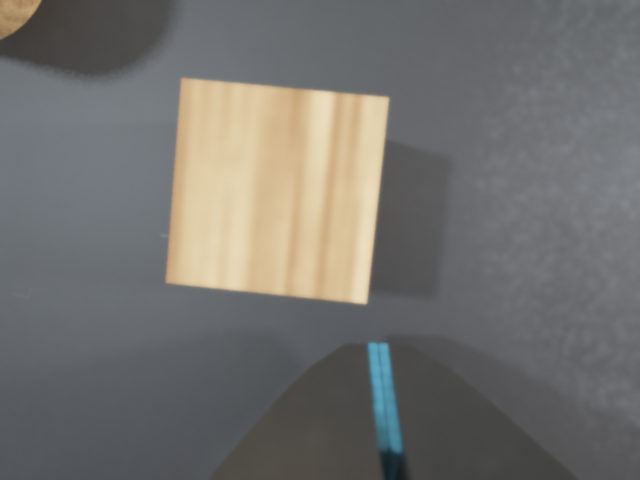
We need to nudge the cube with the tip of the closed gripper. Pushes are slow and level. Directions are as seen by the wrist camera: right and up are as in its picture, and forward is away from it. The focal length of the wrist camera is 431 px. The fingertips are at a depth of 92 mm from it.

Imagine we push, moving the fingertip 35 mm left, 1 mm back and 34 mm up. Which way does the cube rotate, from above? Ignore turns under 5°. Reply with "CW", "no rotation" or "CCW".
CW
